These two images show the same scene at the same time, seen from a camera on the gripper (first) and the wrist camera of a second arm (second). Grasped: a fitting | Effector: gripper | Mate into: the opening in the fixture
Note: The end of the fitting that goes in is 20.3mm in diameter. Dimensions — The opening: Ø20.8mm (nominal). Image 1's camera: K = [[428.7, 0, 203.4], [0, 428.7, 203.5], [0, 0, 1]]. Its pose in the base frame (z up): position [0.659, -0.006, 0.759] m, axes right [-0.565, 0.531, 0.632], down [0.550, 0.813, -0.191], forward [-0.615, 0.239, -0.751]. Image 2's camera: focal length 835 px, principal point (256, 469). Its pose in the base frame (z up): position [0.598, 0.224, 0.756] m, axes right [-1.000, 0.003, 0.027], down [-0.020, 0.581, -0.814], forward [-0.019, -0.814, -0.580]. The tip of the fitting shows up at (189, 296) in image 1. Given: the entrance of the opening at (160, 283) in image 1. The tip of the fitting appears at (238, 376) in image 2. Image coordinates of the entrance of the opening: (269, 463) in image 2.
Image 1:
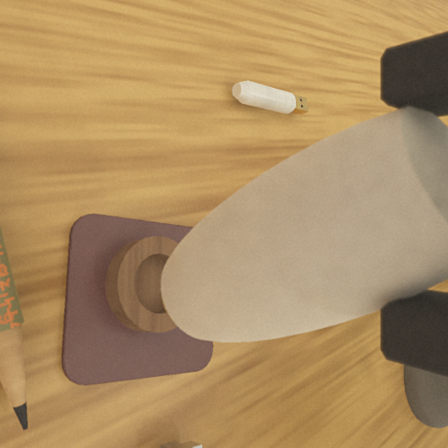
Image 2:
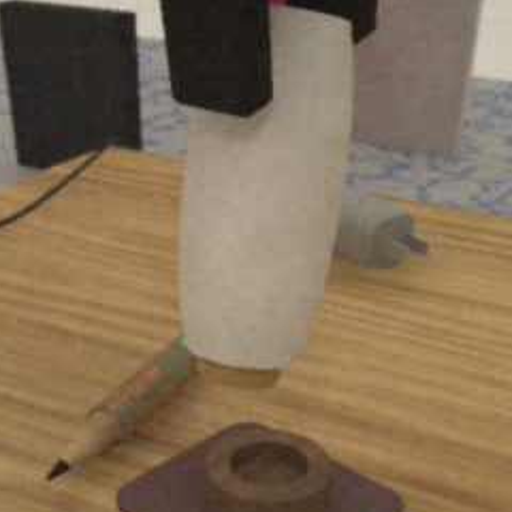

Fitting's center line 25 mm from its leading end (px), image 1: (243, 271)
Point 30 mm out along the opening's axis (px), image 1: (215, 277)
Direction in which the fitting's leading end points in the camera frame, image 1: [-0.57, 0.41, 0.71]
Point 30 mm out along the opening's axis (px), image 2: (273, 361)
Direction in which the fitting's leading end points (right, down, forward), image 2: [-0.14, 0.91, 0.40]
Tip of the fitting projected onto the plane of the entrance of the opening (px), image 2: (236, 461)
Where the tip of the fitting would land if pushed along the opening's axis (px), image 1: (144, 298)

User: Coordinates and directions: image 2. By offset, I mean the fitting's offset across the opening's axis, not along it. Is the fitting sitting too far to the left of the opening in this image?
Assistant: Yes

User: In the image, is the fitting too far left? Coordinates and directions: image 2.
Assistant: Yes

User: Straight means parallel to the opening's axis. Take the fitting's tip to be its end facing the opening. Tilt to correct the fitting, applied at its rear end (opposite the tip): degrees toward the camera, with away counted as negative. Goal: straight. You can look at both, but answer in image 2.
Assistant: 12°

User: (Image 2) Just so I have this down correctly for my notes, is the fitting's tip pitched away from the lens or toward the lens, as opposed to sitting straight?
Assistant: Toward

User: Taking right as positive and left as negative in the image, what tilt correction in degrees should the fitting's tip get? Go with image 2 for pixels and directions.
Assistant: 6°

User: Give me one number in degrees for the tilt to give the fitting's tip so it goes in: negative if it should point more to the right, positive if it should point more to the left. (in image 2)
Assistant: -6°

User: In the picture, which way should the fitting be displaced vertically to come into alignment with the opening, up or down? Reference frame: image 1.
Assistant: Up

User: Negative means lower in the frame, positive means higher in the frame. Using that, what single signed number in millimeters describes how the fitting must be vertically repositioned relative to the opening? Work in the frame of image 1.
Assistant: +5 mm

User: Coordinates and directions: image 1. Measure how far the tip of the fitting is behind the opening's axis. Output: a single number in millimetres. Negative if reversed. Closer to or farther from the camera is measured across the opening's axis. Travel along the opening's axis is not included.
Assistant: -7

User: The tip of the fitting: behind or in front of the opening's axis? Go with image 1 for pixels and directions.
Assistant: In front
